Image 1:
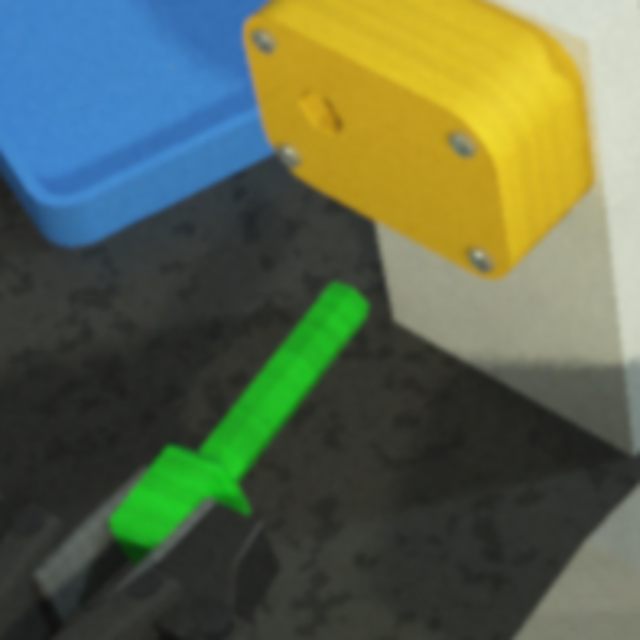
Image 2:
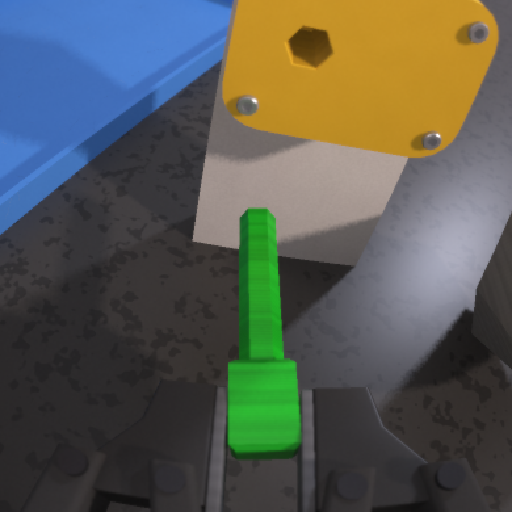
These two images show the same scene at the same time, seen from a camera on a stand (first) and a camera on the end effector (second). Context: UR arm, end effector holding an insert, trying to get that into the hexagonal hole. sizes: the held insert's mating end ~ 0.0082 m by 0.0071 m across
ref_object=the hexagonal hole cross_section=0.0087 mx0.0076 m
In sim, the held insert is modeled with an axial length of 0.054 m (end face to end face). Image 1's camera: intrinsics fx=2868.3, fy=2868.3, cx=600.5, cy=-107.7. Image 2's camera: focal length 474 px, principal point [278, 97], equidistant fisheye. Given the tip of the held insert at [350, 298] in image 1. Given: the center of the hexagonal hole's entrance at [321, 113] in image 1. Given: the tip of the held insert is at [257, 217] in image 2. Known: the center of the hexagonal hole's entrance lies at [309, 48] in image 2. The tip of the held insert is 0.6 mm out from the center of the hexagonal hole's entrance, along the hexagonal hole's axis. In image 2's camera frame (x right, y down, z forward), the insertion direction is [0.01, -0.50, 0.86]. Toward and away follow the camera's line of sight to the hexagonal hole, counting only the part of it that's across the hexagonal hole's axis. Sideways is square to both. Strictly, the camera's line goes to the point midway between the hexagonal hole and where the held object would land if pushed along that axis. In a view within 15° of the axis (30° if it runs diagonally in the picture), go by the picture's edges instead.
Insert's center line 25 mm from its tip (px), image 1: [258, 416]
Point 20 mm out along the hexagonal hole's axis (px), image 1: [231, 195]
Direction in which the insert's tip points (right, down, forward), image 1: [0.53, -0.66, 0.54]
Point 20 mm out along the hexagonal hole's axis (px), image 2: [315, 105]
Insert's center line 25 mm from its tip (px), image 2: [259, 314]
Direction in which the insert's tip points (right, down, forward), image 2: [-0.05, -0.59, 0.80]
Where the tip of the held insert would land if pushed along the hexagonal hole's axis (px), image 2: [257, 215]
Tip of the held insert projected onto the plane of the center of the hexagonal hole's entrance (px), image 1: [353, 295]
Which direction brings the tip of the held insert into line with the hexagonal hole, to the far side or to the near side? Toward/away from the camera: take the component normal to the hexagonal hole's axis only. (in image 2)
Near side
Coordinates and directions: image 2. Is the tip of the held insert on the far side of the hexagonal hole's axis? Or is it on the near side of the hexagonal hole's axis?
Far side
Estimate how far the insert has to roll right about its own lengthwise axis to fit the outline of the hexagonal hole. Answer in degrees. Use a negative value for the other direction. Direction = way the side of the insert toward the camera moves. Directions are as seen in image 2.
10
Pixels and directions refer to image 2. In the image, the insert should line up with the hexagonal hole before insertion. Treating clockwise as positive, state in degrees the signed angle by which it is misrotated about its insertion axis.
-10°
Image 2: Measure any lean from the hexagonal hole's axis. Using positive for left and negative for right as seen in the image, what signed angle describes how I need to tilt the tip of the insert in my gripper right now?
-4°
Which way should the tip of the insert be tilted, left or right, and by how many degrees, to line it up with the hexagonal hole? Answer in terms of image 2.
Right, 4 degrees
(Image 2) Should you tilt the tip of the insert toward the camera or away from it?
away
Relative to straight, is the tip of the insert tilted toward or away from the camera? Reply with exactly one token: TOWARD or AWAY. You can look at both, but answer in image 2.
TOWARD
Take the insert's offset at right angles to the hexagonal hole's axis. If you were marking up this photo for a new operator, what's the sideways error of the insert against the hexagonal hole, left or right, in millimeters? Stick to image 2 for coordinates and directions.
Left, 10 mm
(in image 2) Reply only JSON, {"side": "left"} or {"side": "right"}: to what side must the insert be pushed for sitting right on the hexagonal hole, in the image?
{"side": "right"}
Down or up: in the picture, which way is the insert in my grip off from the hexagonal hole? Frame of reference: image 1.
down
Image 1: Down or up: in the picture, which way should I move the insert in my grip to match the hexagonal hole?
up
